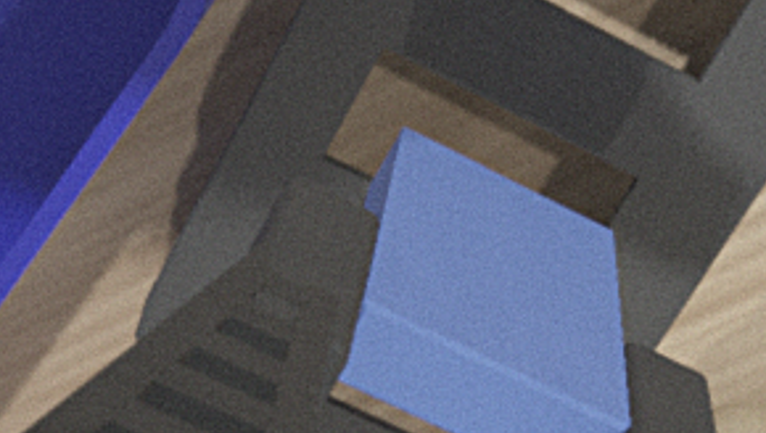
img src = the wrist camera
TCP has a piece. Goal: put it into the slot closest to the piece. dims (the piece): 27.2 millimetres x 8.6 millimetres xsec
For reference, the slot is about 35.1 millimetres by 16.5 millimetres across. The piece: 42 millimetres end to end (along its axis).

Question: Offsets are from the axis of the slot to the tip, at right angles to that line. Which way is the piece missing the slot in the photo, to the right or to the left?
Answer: It's missing it to the right.
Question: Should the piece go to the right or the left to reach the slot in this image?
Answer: The left
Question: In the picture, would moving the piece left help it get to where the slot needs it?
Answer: Yes
